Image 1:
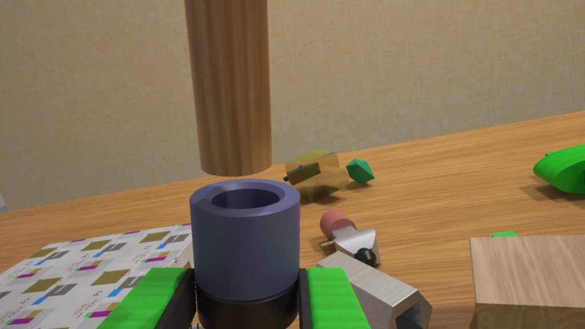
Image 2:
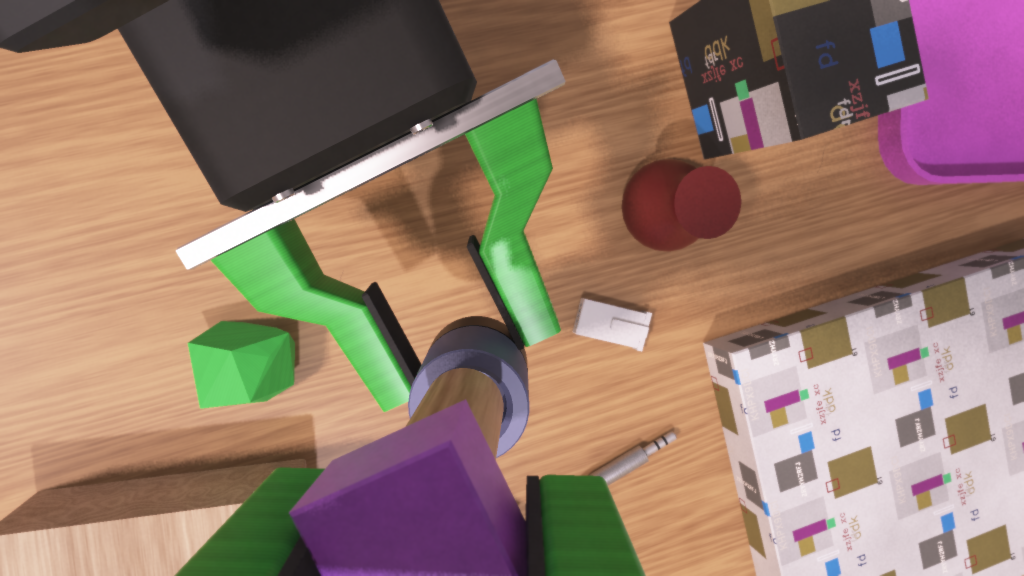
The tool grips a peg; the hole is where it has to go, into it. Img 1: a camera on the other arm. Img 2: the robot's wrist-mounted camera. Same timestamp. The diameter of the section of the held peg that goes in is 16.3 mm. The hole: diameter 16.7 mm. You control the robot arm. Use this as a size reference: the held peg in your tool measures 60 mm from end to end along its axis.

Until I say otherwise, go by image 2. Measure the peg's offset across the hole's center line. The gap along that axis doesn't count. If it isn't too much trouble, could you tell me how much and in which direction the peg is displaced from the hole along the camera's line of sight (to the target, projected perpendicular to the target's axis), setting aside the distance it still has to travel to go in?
3.5 mm toward the camera

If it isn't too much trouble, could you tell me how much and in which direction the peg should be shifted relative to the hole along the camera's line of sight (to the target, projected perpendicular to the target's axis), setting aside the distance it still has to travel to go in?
3.5 mm away from the camera

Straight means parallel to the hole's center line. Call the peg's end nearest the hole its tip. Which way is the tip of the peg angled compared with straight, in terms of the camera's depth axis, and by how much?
Away from the camera, 4°

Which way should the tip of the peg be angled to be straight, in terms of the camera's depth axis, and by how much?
Toward the camera, 4°

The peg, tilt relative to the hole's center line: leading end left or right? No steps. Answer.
right

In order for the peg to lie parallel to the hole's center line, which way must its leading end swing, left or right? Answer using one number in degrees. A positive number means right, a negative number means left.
-2
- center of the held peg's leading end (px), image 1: x=237, y=163
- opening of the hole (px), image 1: x=245, y=194
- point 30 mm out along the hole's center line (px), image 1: x=241, y=67
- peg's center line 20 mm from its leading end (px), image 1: x=231, y=74
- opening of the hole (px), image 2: x=468, y=408
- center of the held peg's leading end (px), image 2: x=463, y=406
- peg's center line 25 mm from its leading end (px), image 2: x=448, y=449
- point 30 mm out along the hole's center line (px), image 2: x=455, y=471
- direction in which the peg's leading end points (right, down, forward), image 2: [0.04, -0.11, 0.99]
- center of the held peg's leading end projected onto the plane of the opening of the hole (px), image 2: x=467, y=392
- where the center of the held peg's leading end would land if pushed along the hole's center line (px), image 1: x=238, y=198
